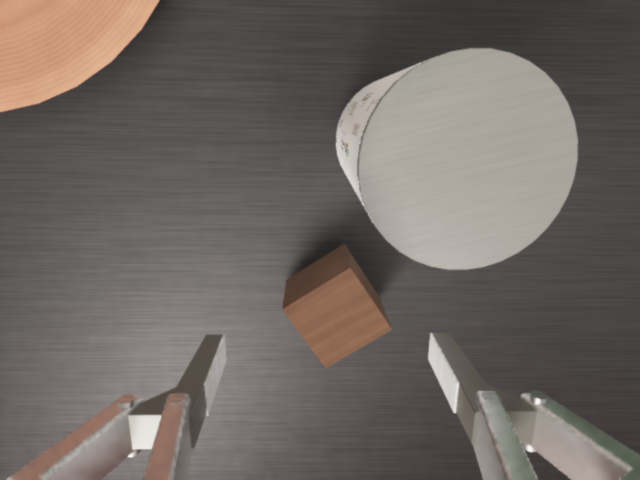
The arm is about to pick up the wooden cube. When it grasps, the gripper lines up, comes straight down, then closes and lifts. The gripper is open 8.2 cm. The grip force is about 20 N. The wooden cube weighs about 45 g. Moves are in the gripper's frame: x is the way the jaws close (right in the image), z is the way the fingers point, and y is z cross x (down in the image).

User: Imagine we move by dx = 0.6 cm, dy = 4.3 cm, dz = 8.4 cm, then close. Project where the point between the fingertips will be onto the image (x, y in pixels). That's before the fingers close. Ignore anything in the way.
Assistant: (331, 339)

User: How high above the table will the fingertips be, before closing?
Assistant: 1.1 cm

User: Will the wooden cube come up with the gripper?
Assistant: No.
